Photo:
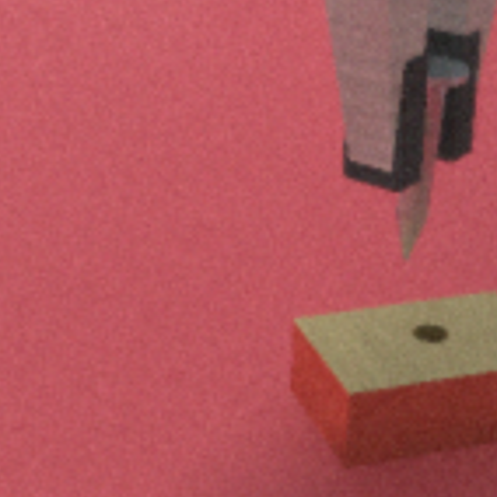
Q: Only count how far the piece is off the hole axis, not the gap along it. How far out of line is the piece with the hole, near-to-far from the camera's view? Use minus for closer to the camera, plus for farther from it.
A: +3 mm
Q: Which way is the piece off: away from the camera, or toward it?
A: away
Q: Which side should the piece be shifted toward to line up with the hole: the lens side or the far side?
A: the lens side
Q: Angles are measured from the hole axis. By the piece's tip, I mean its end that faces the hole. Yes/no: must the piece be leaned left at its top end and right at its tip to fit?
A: yes
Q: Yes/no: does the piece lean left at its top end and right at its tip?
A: no
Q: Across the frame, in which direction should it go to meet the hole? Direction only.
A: right
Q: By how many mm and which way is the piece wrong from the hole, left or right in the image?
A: 4 mm left
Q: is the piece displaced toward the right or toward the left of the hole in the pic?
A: toward the left
